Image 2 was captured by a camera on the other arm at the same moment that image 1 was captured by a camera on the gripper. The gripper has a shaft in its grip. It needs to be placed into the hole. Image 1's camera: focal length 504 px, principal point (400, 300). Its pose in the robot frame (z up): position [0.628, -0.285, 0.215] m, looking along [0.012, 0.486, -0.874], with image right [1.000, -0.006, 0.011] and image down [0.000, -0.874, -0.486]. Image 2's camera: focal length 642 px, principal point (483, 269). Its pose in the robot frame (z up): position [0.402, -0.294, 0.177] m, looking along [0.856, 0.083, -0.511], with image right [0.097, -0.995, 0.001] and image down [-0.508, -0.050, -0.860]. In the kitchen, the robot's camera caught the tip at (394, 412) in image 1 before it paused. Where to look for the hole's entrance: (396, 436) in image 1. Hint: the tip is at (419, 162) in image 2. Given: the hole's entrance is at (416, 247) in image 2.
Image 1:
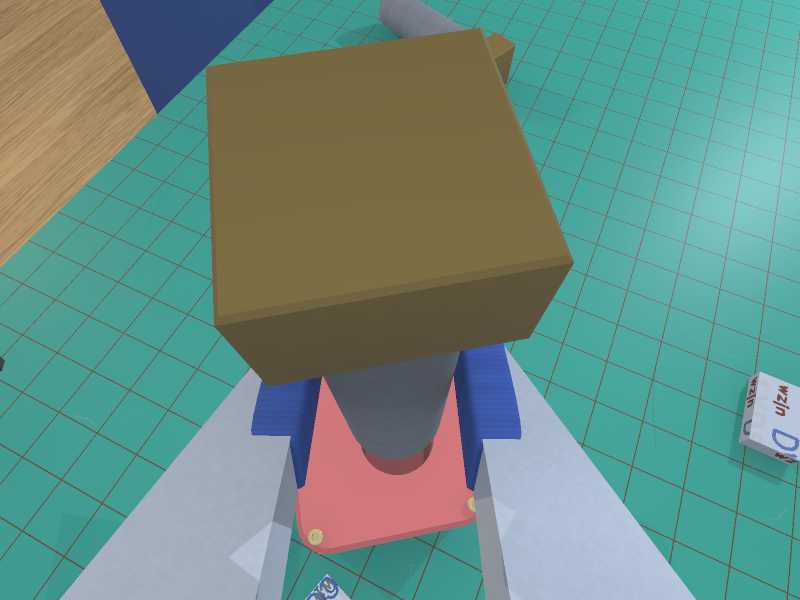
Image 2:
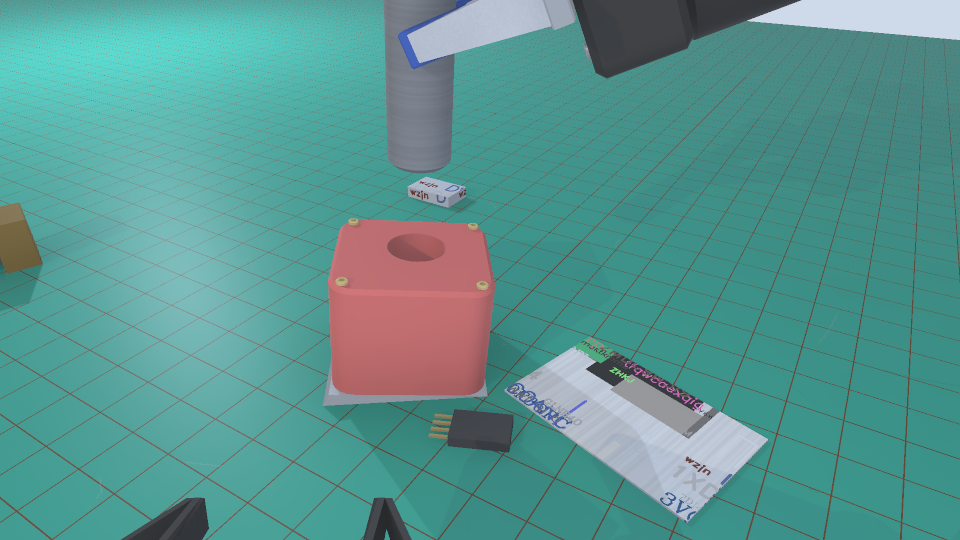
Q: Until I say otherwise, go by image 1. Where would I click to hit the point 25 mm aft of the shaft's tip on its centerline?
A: (391, 385)

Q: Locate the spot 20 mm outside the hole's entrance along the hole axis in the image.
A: (398, 424)

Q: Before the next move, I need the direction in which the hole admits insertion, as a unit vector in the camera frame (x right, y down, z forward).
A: [-0.03, 0.41, 0.91]

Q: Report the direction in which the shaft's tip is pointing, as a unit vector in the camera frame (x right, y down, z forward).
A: [0.01, 0.43, 0.90]

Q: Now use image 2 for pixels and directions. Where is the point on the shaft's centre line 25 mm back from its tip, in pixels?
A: (419, 97)

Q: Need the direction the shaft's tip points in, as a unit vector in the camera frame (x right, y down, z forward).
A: [-0.06, 0.84, 0.54]

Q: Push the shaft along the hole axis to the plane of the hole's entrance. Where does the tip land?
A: (416, 248)

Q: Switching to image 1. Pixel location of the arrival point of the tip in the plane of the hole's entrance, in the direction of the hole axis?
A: (392, 436)

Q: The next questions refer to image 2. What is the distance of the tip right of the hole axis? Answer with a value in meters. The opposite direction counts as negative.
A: -0.0002

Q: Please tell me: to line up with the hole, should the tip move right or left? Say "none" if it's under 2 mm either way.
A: none

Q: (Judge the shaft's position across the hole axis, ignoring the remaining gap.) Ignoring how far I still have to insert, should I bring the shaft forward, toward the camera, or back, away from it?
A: I should bring it back.

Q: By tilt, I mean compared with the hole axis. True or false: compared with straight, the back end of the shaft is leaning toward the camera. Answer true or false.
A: true

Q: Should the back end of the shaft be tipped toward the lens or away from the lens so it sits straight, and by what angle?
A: Away from the lens, 2°

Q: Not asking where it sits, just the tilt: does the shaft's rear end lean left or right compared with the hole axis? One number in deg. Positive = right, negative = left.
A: -2

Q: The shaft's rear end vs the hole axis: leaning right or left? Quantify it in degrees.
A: Left, 2°

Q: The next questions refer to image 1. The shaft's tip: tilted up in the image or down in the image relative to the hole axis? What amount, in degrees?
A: Down, 1°

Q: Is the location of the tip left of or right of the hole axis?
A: Left

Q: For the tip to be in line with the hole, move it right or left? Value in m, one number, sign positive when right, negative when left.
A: 0.0014
